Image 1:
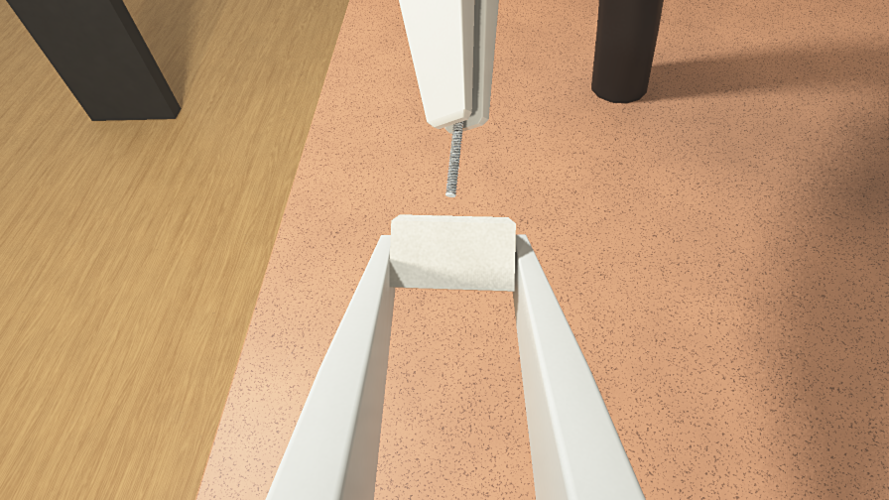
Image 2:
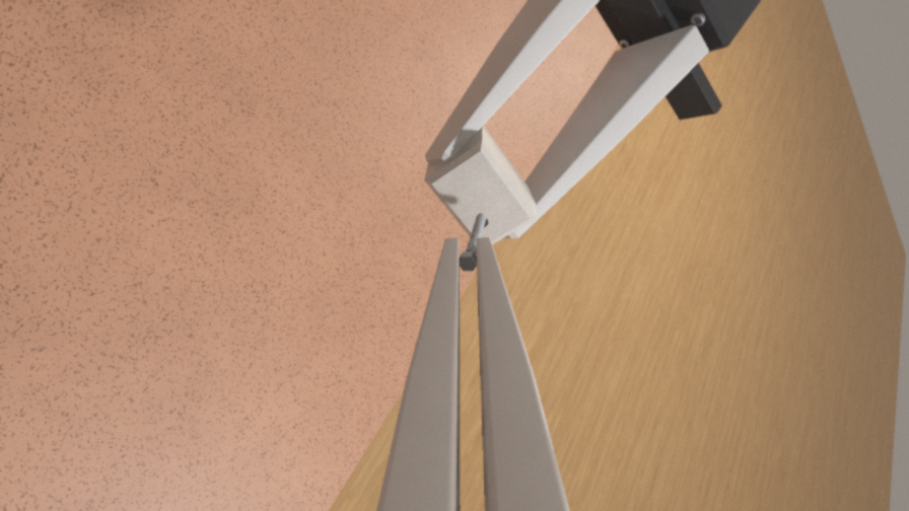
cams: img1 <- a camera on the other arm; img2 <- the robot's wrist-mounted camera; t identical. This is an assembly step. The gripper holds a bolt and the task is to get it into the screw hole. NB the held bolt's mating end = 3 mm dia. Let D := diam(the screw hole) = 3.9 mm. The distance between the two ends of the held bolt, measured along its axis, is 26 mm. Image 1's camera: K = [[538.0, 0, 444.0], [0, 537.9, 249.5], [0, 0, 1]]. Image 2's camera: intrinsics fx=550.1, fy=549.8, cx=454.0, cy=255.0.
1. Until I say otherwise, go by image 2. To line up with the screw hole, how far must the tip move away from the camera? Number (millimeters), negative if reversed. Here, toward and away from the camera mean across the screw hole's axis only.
+5.5
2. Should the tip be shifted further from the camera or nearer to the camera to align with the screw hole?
Further
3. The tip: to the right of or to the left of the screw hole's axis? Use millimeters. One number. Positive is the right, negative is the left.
-0.3
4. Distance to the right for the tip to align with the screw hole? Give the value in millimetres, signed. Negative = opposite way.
+0.3
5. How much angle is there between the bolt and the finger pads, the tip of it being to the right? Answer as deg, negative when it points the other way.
+10
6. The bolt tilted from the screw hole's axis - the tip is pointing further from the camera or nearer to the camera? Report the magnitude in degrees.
1° nearer
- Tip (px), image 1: (450, 195)
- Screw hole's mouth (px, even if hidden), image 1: (433, 222)
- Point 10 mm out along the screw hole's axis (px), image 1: (434, 186)
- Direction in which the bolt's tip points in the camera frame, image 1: [-0.10, 0.97, -0.20]
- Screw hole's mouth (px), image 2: (482, 222)
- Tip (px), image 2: (481, 217)
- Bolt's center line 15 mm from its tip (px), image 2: (473, 242)
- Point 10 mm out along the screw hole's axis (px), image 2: (482, 237)
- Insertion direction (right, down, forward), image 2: [0.05, -0.52, 0.85]
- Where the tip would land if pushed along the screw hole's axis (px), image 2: (481, 206)
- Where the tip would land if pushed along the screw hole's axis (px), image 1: (449, 221)
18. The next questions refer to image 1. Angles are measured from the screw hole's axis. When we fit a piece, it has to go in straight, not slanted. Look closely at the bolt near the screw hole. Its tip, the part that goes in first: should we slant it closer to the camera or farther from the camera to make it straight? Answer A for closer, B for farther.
B
